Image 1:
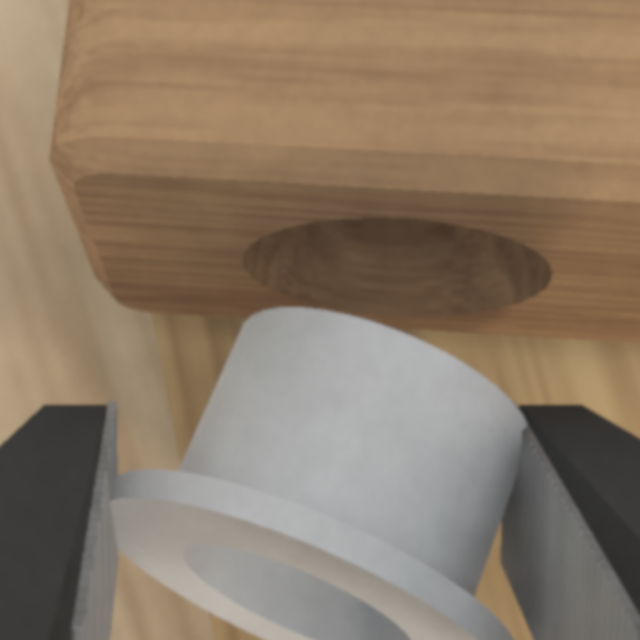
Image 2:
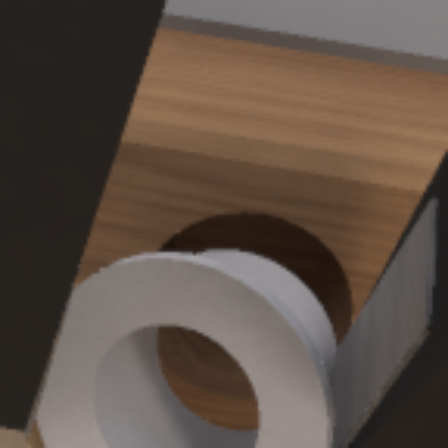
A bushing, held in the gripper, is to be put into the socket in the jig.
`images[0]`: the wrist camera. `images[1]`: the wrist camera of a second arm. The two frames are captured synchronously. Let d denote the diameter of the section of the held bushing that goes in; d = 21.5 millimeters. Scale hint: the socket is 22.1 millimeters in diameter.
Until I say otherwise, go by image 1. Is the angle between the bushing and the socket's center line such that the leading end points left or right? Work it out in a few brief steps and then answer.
Leading end at (381, 388)
10 mm back along its center line: (330, 516)
If it were straight, that would be at (375, 531)
The difference has a component of 44.9 px left
At about 14.78 px/mm, that's 44.9 / 14.78 = 3.0 mm
Its rear end leans asin(3.0 / 10) = 17° that way, so its leading end points right
Final answer: right

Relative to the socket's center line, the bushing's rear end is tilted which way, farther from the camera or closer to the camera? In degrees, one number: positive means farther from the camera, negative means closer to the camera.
-8

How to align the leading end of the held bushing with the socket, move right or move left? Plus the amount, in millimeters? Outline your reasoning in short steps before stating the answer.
Leading end at (381, 388), socket at (395, 271)
Gap along the axis ≈ 8.6 mm
Pushed straight in, it lands at (386, 273)
Its miss has a component of 8.7 px left
Scale that way ≈ 13.97 px/mm
Offset = 8.7 / 13.97 = 0.6 mm
Final answer: right, 0.6 mm
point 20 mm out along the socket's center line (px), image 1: (383, 551)
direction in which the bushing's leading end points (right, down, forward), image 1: [0.39, -0.81, 0.43]
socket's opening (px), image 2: (244, 308)
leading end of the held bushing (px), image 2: (233, 353)
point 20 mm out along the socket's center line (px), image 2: (234, 410)
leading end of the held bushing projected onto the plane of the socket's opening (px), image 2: (237, 312)
